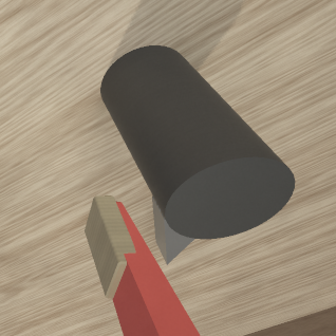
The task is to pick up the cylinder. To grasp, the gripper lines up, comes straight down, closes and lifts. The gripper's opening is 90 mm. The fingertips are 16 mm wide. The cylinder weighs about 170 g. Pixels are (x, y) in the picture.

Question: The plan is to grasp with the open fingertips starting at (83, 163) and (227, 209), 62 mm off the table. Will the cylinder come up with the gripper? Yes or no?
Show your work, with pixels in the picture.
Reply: Way in: clear.
The fingers overlap it by 27 mm from their tips.
They meet a corner or a slope.
That's too steep for friction to hold.
Answer: No
